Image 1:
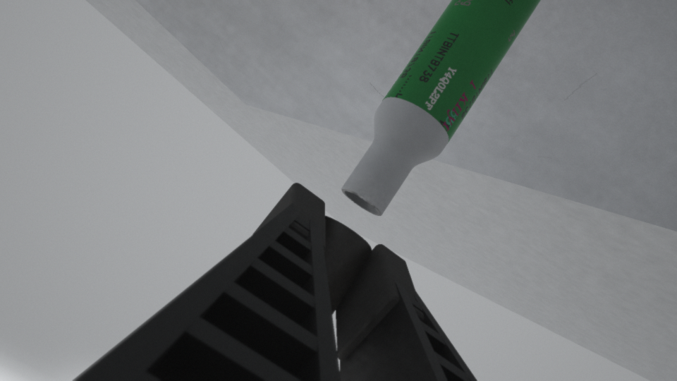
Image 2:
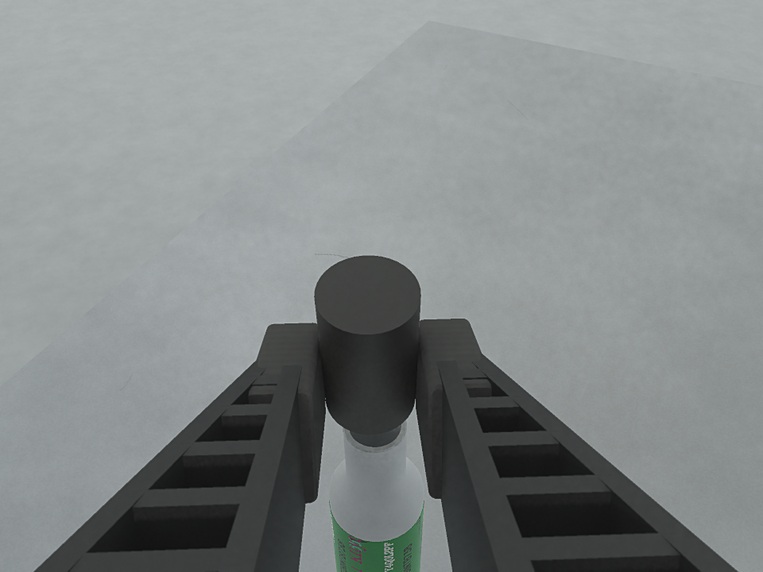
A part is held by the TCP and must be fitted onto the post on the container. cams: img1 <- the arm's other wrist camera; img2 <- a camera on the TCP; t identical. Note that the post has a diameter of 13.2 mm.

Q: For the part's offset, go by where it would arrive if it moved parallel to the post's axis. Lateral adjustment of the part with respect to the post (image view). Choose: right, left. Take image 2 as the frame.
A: Right
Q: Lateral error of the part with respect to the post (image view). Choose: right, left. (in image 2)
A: Left
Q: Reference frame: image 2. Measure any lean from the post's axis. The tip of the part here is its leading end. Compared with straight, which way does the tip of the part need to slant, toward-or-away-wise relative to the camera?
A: Toward the camera
